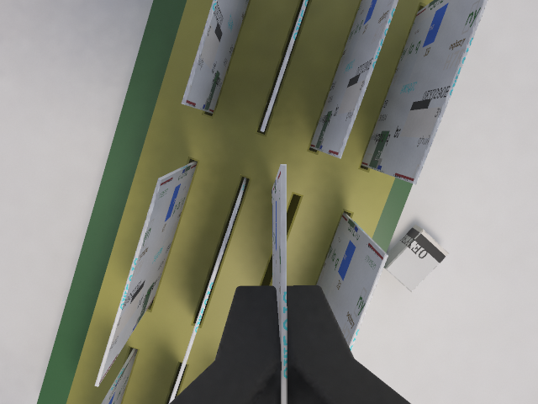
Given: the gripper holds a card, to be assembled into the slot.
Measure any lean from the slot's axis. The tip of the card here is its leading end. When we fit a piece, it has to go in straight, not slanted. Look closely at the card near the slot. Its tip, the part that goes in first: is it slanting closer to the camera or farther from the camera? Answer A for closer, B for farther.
B

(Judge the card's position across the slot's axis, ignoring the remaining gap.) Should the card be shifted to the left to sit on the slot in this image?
Yes

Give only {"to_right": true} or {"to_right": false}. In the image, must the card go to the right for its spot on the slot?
{"to_right": false}

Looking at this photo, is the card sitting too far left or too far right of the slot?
It's sitting too far right.

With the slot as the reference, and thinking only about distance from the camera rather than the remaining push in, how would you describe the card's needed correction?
Further from the camera

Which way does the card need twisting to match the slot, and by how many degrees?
Clockwise, 19°

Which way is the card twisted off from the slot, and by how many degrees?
Counterclockwise, 19°

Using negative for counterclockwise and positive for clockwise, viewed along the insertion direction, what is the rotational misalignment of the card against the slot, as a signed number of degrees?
-19°
